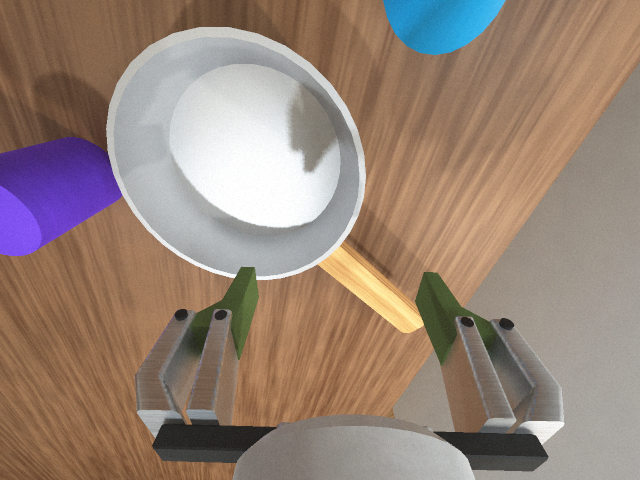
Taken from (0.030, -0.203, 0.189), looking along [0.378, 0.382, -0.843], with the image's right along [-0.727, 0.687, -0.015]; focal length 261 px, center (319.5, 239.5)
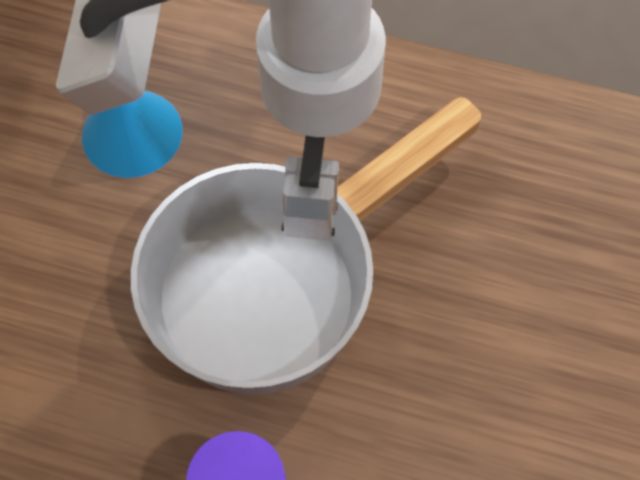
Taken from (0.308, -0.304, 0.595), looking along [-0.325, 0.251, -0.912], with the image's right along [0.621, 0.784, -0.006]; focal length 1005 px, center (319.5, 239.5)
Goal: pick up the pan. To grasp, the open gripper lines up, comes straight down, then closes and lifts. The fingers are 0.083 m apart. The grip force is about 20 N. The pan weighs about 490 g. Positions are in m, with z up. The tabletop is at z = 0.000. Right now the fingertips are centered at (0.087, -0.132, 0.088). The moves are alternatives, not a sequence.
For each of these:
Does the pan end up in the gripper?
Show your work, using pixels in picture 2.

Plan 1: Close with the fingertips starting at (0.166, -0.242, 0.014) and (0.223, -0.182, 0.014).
Open fingertips: (258, 413) and (399, 425)
Their height above the table: 0.014 m
Way in: a finger hits the pan at (257, 381).
Answer: No

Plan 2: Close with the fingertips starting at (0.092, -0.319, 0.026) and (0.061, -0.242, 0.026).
Open fingertips: (75, 391) and (154, 276)
Their height above the table: 0.026 m
Way in: a finger hits the pan at (135, 256).
Answer: No
